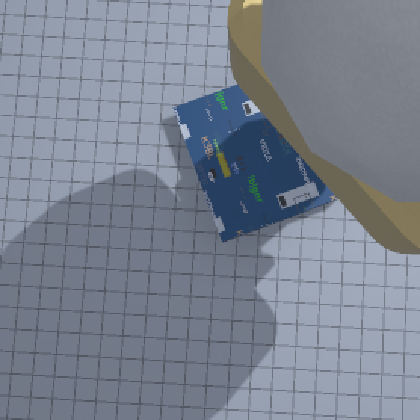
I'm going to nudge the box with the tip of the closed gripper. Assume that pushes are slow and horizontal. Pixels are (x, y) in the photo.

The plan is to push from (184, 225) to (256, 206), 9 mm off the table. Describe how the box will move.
It slides, and turns counterclockwise by about 30° (seen from above).
